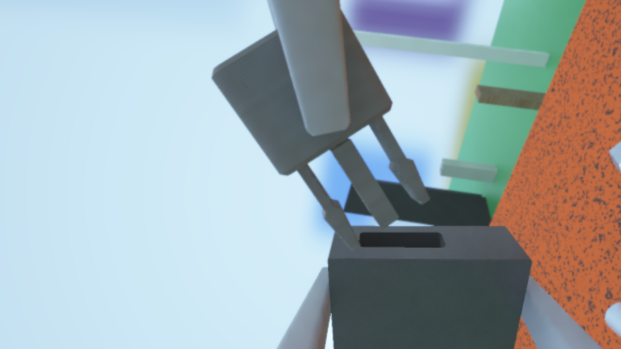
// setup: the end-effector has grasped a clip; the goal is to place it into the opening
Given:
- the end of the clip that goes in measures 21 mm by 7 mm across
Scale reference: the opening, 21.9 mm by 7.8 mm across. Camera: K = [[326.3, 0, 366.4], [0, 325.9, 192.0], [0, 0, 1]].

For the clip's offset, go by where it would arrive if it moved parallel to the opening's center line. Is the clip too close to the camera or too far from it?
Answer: Too close
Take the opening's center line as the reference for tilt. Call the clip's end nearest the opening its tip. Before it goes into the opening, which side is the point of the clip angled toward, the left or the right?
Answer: It's angled toward the right.
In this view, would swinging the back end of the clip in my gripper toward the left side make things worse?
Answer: Yes
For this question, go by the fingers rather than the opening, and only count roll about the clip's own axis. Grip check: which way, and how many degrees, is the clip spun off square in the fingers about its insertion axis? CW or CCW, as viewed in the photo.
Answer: CCW 2°
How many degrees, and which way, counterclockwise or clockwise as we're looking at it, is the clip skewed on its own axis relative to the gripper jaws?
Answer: 2 degrees counterclockwise
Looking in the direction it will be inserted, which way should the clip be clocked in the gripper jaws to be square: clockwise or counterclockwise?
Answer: Clockwise
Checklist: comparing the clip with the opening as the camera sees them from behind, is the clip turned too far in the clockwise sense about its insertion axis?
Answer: No
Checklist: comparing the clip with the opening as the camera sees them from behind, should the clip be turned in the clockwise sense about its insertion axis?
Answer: Yes
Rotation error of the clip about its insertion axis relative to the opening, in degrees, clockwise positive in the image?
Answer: -15
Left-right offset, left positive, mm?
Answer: 3.4 mm
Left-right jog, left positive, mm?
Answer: -3.4 mm
